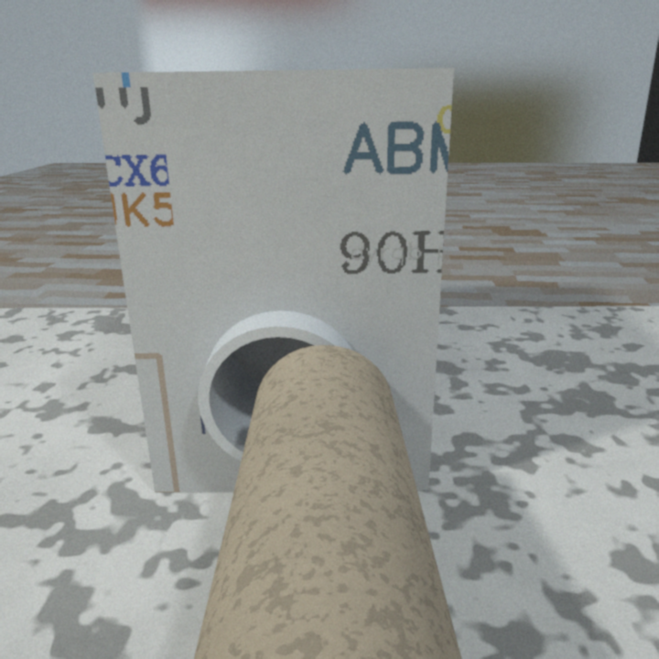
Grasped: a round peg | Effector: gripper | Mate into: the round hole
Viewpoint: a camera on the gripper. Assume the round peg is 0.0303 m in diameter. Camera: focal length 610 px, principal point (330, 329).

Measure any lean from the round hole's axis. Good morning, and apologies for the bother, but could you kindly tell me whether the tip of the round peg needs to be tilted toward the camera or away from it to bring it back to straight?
Toward

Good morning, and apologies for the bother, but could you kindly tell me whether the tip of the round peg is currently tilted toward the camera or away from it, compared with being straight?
Away

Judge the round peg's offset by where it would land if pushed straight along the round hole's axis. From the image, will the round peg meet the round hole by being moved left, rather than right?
Yes

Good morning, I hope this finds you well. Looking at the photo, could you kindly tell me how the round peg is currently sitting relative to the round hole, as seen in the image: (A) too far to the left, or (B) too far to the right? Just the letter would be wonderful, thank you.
B

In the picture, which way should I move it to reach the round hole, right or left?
left
